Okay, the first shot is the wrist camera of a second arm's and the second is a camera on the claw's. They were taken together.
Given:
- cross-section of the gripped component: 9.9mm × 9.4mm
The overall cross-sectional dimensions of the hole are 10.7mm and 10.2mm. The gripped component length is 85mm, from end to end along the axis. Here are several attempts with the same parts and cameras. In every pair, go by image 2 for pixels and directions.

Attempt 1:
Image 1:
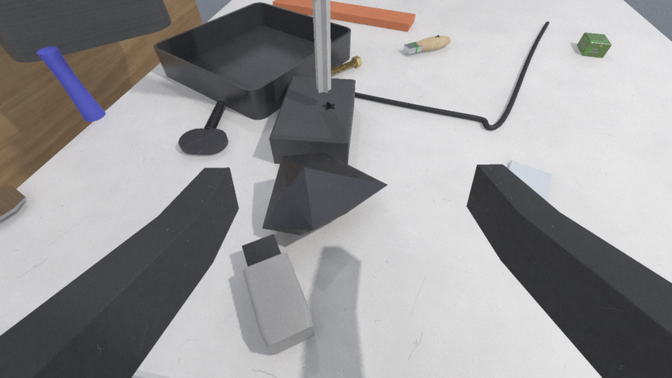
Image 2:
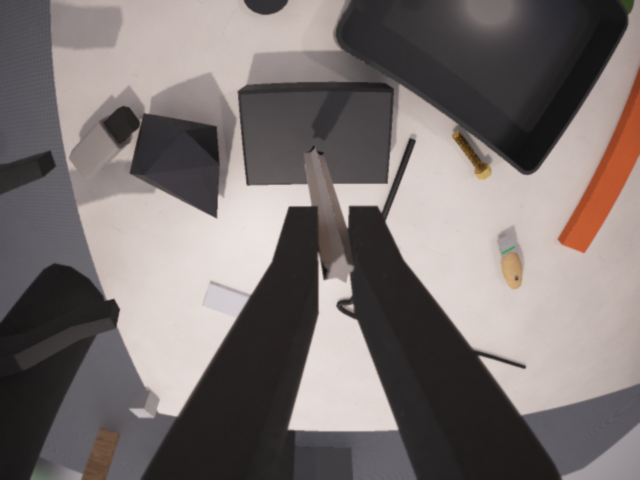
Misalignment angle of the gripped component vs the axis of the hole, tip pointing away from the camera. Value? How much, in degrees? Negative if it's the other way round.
1
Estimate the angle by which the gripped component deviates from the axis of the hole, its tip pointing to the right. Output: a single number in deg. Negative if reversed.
-5
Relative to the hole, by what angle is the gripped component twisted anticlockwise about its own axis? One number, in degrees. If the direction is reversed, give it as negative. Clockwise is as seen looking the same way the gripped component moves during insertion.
-14
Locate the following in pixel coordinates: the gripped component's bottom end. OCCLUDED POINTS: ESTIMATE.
(312, 157)
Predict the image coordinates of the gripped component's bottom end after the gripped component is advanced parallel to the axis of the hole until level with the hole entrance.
(313, 149)

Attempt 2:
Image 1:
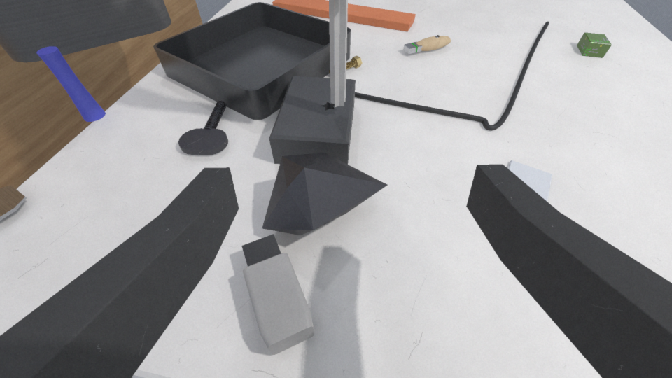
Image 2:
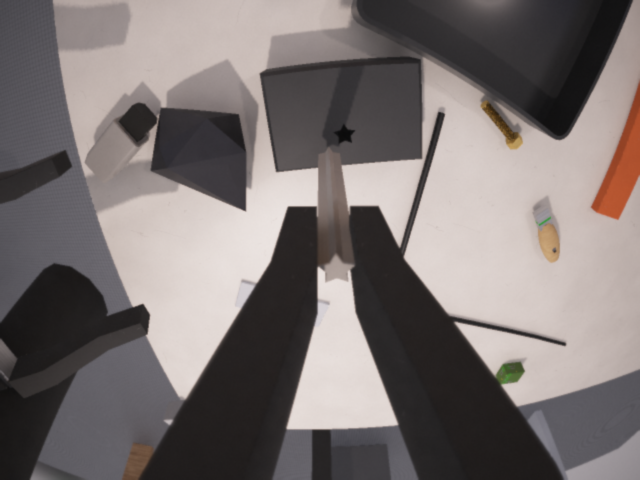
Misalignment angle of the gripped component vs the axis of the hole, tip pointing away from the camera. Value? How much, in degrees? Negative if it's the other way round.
0
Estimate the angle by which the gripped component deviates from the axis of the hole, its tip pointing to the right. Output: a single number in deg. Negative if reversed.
1
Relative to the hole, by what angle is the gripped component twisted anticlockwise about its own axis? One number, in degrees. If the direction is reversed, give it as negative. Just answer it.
-3
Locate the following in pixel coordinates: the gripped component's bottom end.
(329, 156)
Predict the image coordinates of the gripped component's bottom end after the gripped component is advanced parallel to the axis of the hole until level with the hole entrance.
(328, 151)

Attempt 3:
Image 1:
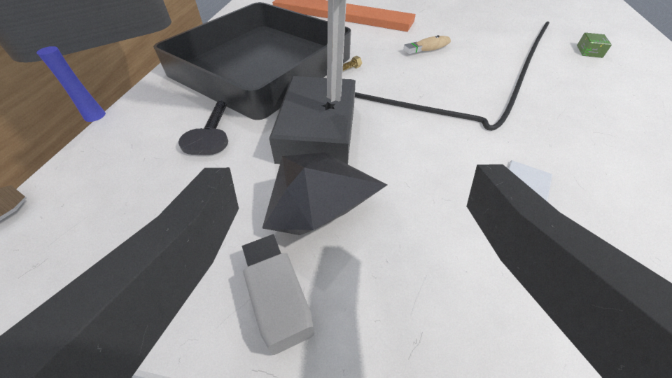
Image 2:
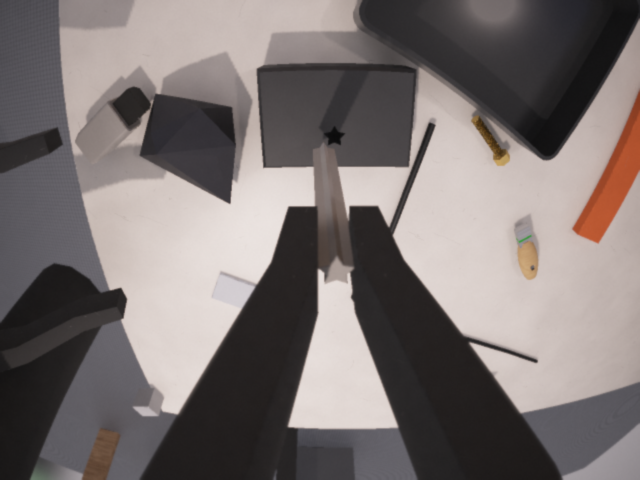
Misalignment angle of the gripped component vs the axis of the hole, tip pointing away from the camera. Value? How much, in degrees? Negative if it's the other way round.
-2
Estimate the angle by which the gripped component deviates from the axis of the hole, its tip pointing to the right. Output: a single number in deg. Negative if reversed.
-1
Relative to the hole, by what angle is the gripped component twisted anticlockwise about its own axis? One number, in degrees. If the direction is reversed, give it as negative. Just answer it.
0
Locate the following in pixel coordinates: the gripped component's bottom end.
(323, 152)
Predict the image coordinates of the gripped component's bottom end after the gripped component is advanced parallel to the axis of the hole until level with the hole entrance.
(323, 145)
